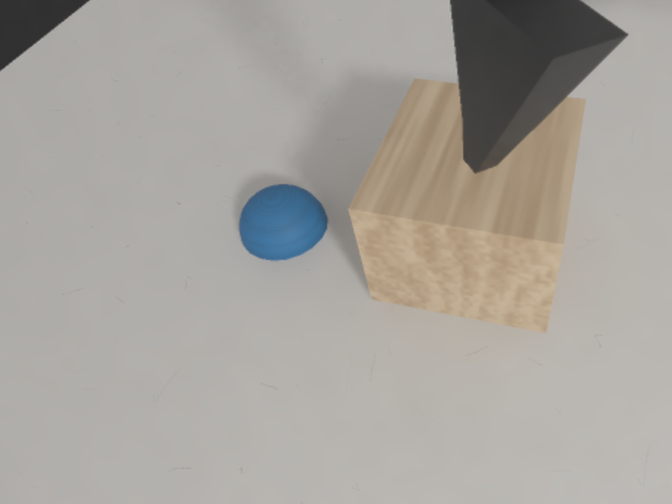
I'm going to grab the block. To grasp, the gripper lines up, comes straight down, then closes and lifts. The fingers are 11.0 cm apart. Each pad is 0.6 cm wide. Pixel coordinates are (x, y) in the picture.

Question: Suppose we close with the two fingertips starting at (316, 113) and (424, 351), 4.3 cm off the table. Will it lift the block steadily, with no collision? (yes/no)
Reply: no
